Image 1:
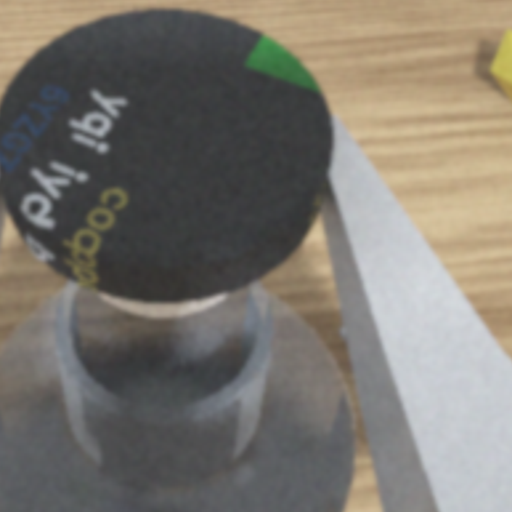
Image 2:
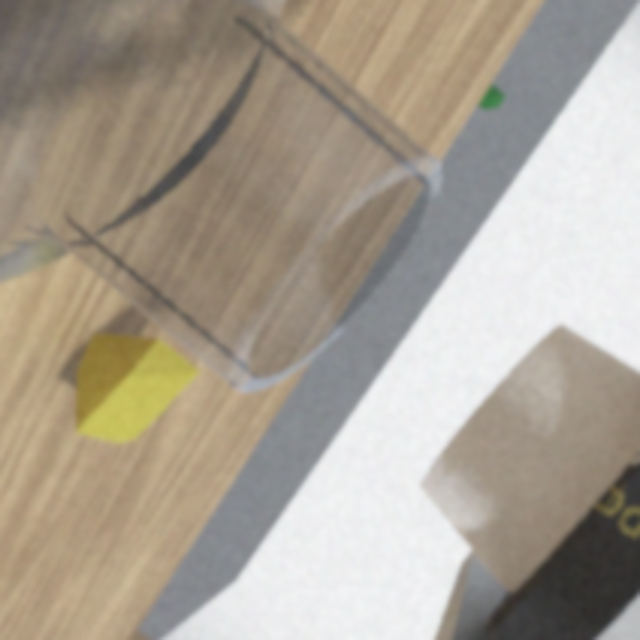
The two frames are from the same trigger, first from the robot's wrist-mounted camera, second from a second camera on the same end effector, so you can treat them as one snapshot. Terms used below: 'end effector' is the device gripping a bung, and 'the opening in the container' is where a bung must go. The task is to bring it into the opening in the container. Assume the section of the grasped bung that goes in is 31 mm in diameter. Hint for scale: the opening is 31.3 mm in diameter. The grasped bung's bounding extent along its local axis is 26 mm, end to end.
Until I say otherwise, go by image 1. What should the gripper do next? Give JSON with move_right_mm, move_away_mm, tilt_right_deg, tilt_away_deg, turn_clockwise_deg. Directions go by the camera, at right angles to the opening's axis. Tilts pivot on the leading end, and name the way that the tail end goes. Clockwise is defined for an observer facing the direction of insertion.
{"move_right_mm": 0.1, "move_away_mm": 0.0, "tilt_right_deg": 0, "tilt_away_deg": 0, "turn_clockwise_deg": 0}

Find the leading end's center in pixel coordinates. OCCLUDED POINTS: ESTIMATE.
[163, 238]

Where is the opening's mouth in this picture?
[163, 318]

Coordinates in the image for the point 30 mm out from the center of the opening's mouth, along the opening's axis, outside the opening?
[163, 209]

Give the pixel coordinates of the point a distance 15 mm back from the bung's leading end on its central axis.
[163, 174]

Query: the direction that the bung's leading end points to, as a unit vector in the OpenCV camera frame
[0.00, 0.66, 0.76]

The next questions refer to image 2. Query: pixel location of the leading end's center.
[491, 406]

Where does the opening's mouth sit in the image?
[343, 279]

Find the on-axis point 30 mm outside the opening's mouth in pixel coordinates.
[536, 445]

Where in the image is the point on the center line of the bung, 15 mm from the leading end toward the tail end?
[585, 486]

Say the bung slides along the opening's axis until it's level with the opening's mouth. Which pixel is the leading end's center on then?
[343, 278]

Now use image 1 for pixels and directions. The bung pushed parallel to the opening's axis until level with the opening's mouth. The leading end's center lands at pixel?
[163, 318]
